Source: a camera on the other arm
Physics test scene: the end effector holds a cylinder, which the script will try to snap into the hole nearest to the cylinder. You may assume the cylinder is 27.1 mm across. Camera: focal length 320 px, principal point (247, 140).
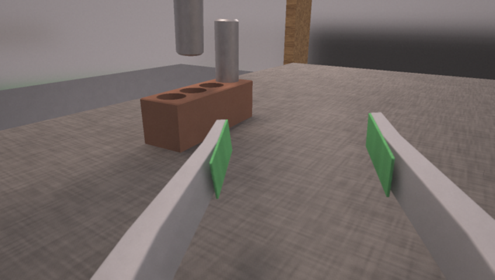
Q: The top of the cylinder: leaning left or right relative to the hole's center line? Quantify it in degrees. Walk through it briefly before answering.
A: Lower end at (190, 53)
30 mm back along its center line: (189, 21)
If it were straight, that would be at (188, 21)
The difference has a component of 0.8 px right
At about 1.07 px/mm, that's 0.8 / 1.07 = 0.7 mm
Its top leans asin(0.7 / 30) = 1° that way, so its lower end points left
=> 1 deg right
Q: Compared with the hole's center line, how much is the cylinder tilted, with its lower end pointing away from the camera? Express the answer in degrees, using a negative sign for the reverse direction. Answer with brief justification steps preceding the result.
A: If it were straight, the cylinder would be seen about 84° from end-on
It's seen about 79° from end-on
Its top leans 84 - 79 = 5° toward the camera, so its lower end points away from the camera
=> +5
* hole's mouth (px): (193, 90)
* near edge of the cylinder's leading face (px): (190, 56)
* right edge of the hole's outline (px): (206, 89)
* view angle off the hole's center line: 78 deg
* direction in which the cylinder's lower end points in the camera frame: [-0.05, 0.90, 0.44]
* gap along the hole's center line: 35.6 mm
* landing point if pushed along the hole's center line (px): (191, 89)
